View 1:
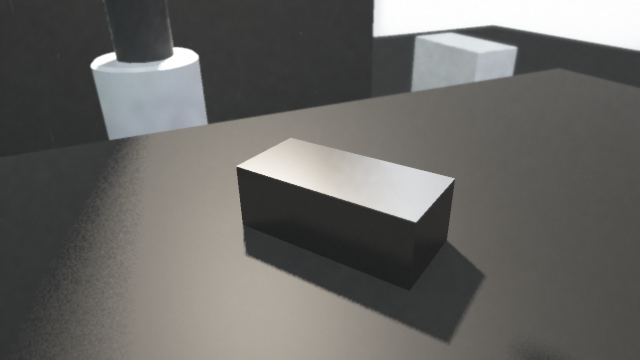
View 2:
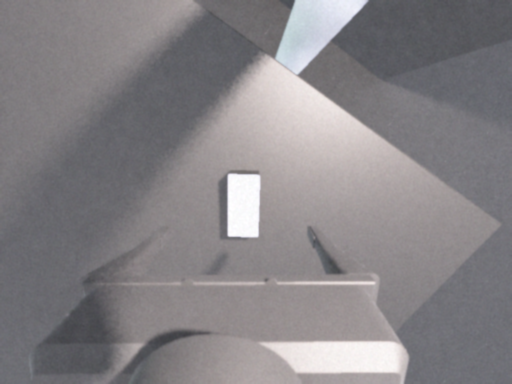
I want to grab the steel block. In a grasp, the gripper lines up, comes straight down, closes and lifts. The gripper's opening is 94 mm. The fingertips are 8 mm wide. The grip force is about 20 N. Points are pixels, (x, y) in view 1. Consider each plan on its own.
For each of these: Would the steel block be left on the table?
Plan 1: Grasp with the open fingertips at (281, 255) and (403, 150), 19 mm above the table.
No
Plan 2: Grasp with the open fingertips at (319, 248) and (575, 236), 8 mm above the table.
Yes
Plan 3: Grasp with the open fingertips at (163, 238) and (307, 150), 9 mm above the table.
Yes
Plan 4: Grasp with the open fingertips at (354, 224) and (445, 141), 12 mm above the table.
Yes
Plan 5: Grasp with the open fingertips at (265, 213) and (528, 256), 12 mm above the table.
Yes
